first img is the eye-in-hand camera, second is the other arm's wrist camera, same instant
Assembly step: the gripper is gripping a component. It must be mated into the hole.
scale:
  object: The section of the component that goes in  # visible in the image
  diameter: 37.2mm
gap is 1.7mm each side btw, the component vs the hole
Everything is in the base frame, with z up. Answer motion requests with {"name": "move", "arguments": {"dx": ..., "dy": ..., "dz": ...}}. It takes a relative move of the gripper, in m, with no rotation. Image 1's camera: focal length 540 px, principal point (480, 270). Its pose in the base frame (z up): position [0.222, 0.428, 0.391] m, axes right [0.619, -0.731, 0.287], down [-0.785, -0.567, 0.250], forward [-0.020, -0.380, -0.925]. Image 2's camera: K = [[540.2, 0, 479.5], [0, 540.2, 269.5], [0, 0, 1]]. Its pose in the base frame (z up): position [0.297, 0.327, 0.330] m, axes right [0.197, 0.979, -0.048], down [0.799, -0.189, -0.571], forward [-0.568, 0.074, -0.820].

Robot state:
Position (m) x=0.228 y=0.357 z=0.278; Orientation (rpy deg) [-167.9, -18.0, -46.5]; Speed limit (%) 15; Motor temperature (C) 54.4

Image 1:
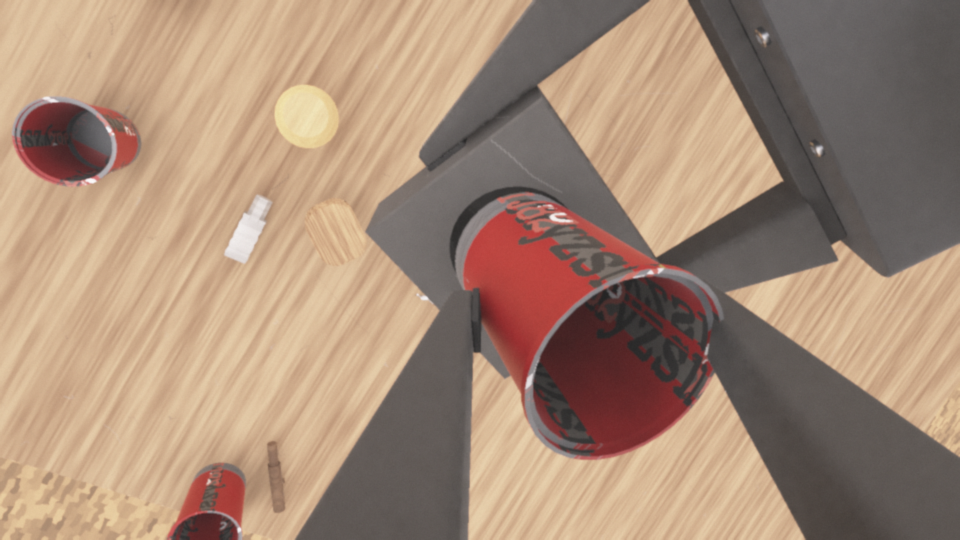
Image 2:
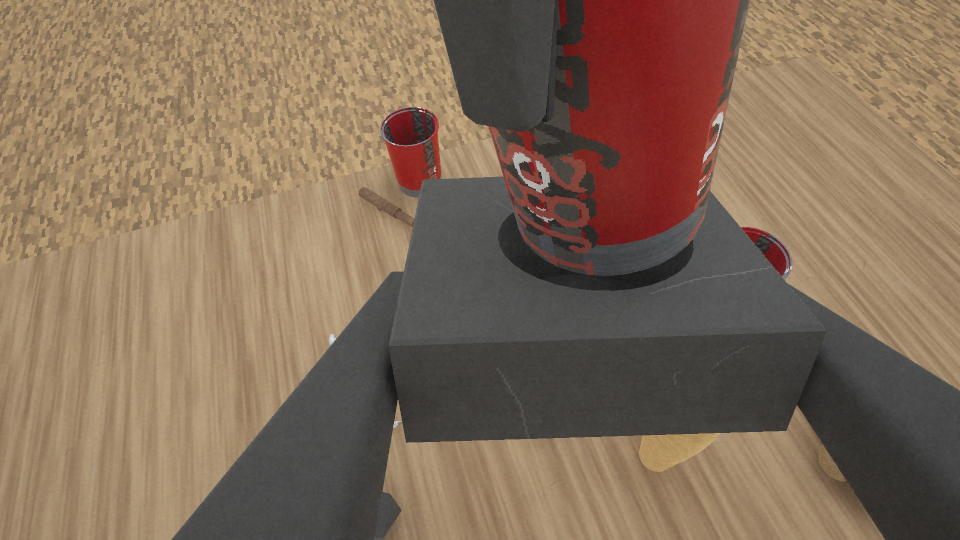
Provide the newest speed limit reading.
15%
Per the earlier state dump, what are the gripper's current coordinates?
x=0.228 y=0.357 z=0.278
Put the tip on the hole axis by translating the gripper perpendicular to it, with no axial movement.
{"name": "move", "arguments": {"dx": -0.002, "dy": -0.002, "dz": 0.000}}
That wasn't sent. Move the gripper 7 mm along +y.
{"name": "move", "arguments": {"dx": 0.000, "dy": 0.007, "dz": 0.000}}
